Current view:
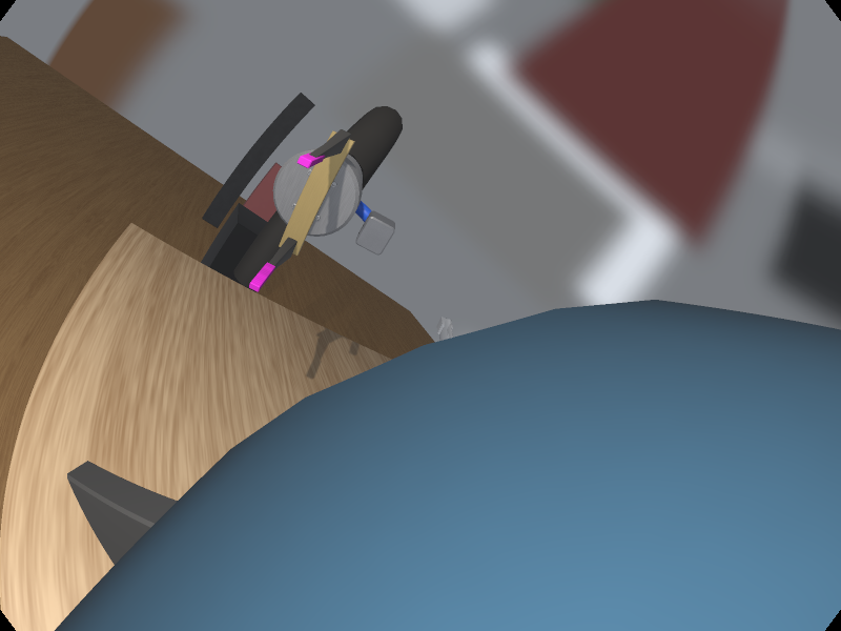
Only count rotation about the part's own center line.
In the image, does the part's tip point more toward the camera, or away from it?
away

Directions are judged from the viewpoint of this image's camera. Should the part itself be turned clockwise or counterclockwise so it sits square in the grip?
counterclockwise
